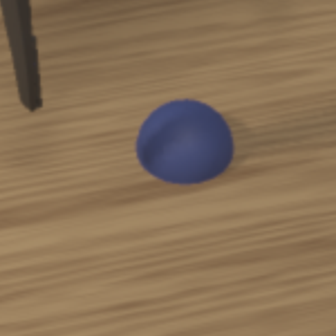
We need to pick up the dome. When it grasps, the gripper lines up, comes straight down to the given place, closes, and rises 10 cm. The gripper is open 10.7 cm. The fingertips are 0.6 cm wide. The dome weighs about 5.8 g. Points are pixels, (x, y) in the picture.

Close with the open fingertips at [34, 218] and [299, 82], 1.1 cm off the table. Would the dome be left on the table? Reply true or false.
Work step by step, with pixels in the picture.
Way in: clear.
The fingers overlap it by 0.6 cm from their tips.
They meet a corner or a slope.
That's too steep for friction to hold.
Answer: true
